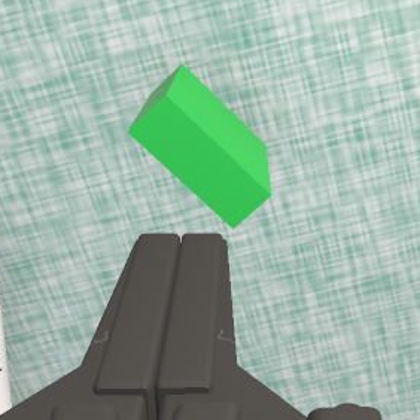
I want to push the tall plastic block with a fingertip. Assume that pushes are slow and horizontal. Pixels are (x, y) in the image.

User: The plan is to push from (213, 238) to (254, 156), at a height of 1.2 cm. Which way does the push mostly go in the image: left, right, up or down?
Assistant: up

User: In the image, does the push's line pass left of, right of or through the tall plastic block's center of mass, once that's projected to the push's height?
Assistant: Right of it

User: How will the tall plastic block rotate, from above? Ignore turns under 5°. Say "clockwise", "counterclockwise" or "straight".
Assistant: counterclockwise
